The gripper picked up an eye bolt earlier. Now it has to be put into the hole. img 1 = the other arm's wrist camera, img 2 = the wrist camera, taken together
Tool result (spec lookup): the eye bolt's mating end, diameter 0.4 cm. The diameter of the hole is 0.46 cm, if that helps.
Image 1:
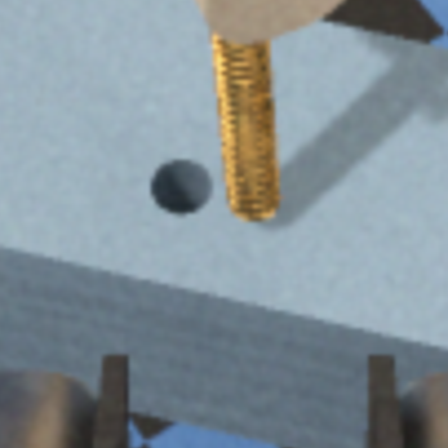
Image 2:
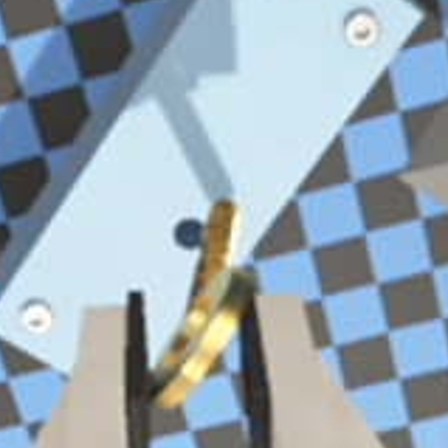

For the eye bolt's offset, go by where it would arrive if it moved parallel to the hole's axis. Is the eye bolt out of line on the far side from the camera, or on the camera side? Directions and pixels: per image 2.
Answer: On the camera side, 3.7 mm.

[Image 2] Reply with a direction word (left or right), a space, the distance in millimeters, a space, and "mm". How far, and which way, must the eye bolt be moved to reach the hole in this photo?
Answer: left 4.7 mm

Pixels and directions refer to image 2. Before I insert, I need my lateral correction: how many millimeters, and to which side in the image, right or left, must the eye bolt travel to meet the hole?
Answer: 4.7 mm, left

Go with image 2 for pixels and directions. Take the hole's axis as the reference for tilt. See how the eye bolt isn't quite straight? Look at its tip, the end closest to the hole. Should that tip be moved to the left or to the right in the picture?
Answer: Left

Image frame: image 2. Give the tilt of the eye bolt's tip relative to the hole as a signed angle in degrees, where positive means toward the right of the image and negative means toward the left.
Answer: +7°

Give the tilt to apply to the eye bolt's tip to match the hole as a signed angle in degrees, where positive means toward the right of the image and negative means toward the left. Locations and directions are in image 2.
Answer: -7°
